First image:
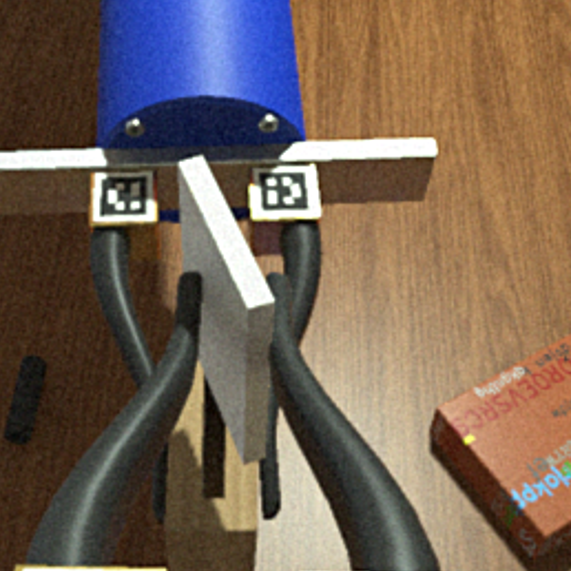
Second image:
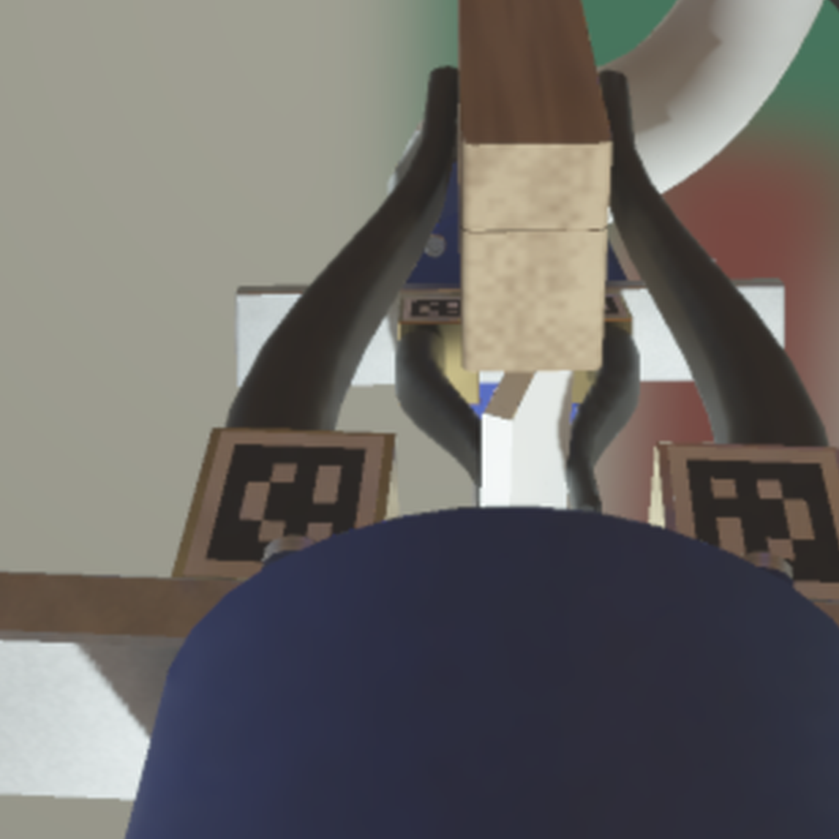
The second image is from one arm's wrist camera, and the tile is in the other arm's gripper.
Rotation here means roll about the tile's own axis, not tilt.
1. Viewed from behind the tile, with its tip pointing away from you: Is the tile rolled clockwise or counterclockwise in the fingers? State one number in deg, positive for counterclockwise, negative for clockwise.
22
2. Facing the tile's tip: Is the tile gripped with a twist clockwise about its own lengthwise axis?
yes
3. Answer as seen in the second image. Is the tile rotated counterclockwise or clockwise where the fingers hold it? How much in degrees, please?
22 degrees clockwise
